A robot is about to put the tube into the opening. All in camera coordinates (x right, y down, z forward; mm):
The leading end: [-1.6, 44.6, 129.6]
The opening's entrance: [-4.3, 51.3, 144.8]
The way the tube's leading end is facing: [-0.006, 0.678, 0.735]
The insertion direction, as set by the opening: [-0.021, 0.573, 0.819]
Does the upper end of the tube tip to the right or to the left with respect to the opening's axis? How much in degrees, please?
Left, 1°
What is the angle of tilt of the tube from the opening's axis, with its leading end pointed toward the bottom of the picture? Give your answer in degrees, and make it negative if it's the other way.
8
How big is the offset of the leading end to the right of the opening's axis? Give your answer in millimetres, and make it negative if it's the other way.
2.4
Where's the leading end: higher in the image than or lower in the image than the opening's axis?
Lower
